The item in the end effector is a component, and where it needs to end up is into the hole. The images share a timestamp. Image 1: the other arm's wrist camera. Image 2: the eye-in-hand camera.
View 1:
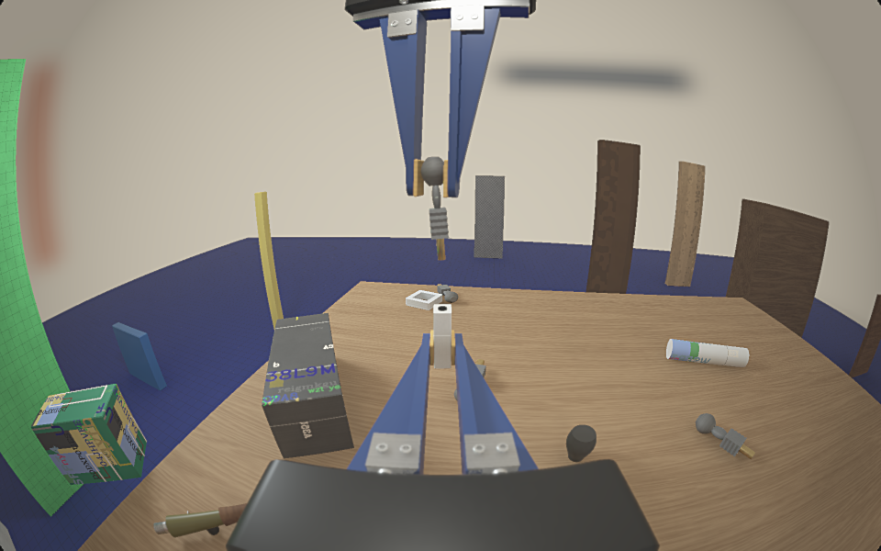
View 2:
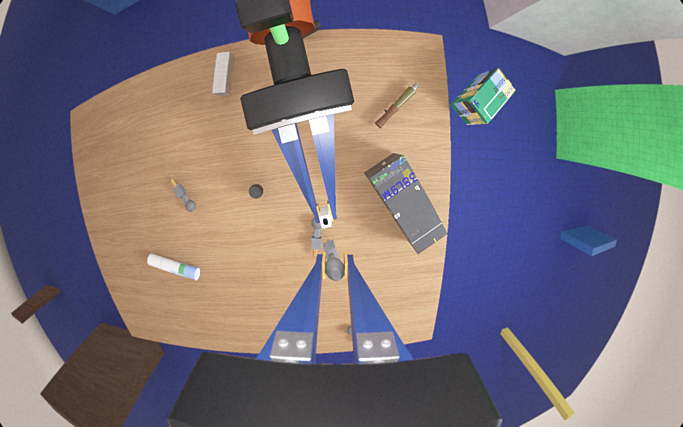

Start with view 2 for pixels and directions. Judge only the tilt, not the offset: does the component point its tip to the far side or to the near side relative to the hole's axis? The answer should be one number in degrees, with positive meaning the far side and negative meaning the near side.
-1
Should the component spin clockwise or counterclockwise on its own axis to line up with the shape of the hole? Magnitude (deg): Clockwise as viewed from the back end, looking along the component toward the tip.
Unclear from this view: somewhere between 29° clockwise and 6° counterclockwise. I'd look again from closer, or from another side.
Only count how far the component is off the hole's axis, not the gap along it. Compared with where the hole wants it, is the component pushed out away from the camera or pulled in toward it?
Pushed out
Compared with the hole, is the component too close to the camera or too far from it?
Too far
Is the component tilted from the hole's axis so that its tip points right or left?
Left
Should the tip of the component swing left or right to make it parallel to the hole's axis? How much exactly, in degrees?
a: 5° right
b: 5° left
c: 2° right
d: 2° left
a
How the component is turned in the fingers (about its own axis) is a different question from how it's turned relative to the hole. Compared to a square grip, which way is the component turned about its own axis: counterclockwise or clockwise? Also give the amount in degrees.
Can't tell exactly from this view: somewhere between 2° counterclockwise and 38° counterclockwise. A closer look or another angle would help.
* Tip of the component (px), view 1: (441, 259)
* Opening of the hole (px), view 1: (442, 308)
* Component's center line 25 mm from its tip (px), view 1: (438, 216)
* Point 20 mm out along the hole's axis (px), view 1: (442, 275)
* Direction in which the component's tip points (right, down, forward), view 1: [0.08, 0.96, 0.27]
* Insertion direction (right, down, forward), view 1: [0.00, 0.95, 0.30]
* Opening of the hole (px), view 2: (325, 221)
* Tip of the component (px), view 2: (328, 242)
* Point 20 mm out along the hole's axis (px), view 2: (325, 228)
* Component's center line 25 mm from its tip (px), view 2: (331, 254)
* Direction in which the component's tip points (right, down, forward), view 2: [-0.14, -0.30, 0.94]
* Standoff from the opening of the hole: 0.026 m
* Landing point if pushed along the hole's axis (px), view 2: (328, 232)
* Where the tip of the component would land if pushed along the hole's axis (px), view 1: (441, 300)
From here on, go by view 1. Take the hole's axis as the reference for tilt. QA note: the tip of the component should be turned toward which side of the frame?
Left
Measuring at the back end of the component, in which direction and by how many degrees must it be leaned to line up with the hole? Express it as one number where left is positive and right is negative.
-4°
